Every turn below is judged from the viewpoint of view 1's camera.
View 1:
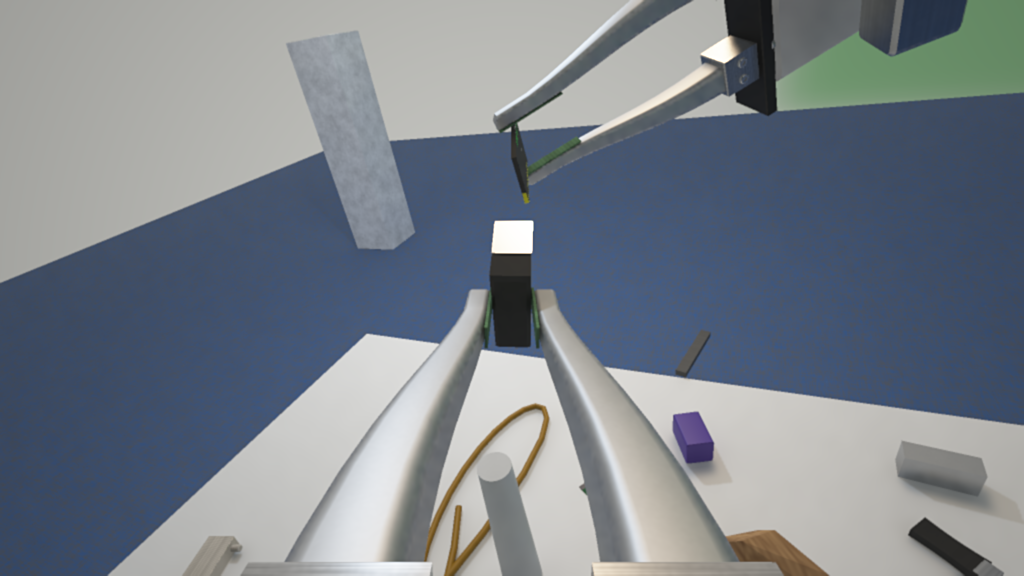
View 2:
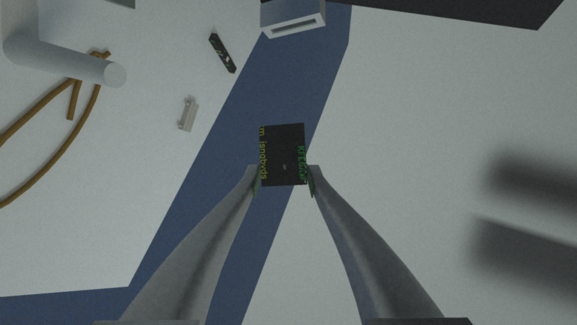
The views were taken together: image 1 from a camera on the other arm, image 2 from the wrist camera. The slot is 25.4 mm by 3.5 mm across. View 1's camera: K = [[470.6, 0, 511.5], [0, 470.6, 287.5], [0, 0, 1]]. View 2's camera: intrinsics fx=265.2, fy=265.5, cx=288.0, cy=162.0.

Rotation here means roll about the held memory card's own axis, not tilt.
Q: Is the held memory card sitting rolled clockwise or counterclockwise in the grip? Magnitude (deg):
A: 10.7° clockwise
